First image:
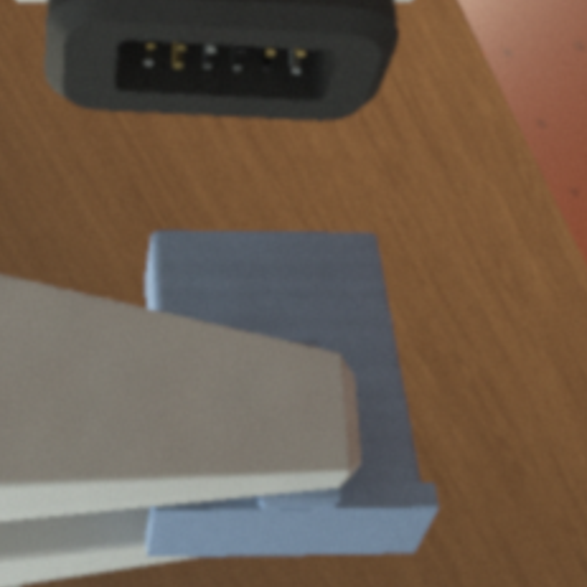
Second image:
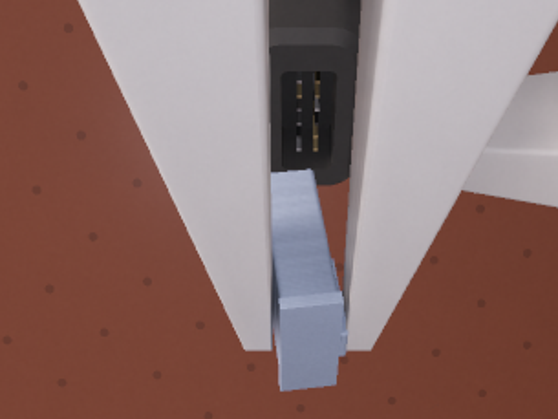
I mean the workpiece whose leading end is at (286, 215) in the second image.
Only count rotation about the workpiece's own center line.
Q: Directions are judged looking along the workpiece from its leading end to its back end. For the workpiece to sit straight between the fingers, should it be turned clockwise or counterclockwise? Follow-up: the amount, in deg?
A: 0 deg
